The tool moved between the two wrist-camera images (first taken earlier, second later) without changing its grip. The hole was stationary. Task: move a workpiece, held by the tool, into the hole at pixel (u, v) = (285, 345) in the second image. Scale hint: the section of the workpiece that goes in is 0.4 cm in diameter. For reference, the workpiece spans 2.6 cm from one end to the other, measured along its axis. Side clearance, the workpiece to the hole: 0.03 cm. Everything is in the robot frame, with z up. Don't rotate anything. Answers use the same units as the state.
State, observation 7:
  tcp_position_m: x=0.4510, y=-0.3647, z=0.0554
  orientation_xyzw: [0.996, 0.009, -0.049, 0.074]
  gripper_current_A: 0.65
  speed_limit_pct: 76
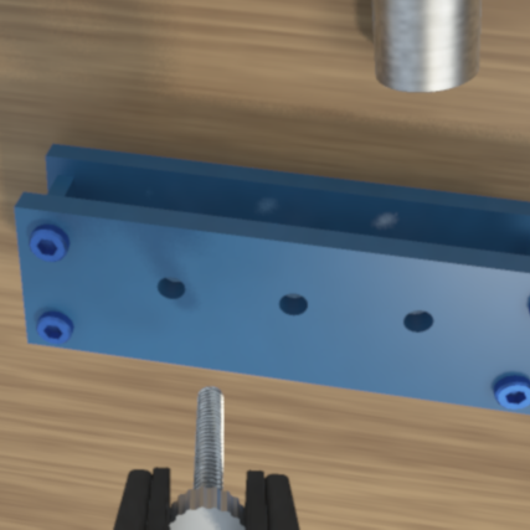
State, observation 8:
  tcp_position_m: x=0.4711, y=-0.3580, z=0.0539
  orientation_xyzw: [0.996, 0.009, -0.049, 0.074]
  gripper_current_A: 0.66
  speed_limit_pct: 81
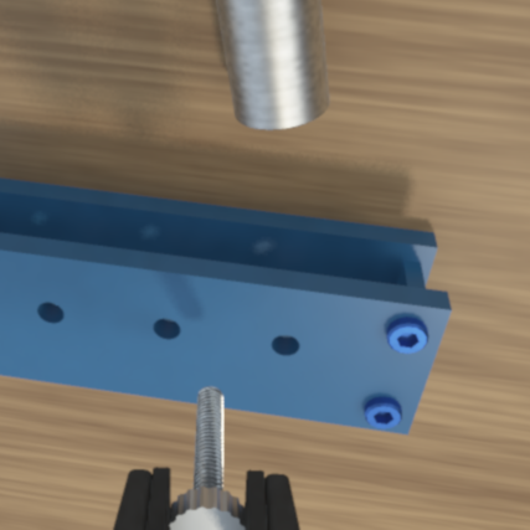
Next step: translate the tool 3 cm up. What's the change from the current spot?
x=0.0000, y=0.0000, z=0.0300
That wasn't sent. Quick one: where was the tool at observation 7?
x=0.4510, y=-0.3647, z=0.0554
